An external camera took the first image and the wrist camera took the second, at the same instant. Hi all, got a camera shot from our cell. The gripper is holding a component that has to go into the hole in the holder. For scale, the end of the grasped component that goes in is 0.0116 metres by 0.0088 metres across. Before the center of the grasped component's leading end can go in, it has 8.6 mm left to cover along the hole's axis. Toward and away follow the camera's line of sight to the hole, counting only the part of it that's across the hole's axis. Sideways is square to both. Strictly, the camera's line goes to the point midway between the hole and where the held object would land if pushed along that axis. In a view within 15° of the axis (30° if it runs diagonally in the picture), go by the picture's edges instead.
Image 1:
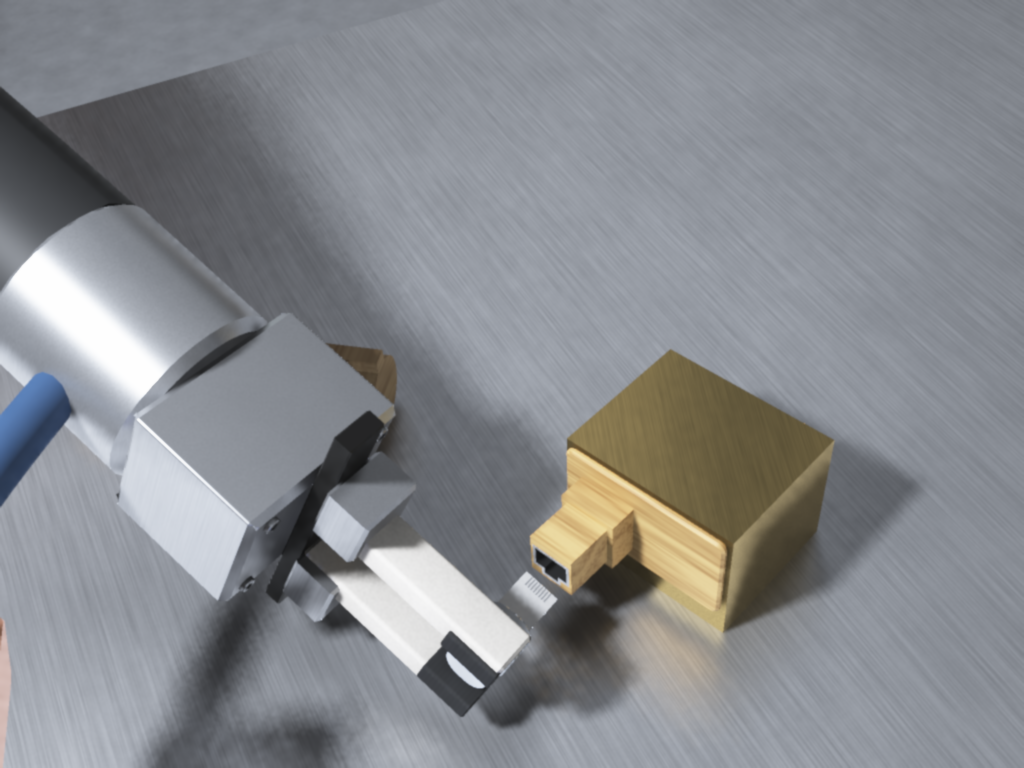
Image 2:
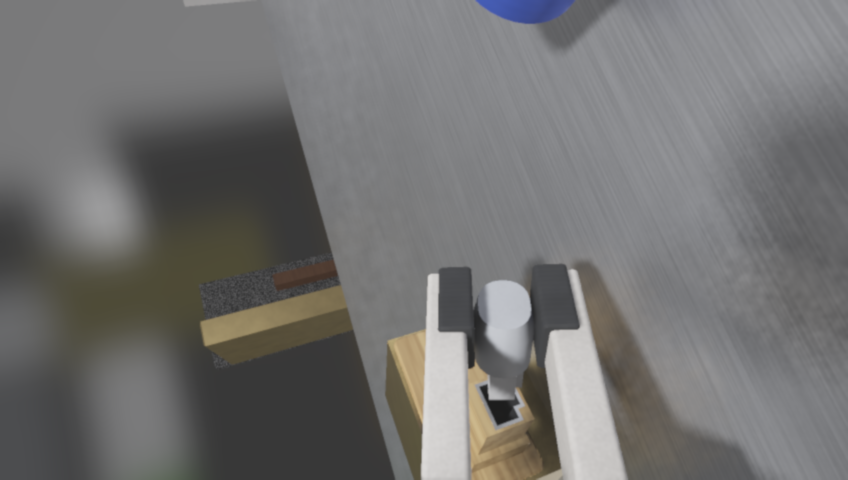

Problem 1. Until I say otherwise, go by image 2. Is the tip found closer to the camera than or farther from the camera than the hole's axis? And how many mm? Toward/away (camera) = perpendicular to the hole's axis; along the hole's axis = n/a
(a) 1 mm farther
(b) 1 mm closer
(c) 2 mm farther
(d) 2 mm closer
c

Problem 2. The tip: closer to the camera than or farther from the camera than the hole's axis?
farther

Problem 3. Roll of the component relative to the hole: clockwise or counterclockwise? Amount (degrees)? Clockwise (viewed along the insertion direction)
clockwise, 22.8°

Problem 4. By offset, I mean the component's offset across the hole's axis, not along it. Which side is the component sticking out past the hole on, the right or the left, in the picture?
left
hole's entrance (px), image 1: (550, 565)
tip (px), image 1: (538, 589)
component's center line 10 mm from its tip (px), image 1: (518, 612)
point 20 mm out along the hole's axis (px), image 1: (503, 609)
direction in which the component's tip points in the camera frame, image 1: [0.57, -0.51, 0.64]
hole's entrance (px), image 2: (498, 402)
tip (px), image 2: (500, 379)
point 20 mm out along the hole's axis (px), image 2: (513, 370)
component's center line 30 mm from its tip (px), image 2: (503, 314)
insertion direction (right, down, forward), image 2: [-0.08, 0.64, 0.76]
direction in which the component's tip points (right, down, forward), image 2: [0.08, 0.70, 0.71]
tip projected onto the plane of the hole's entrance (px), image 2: (494, 392)
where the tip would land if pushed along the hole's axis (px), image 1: (558, 571)
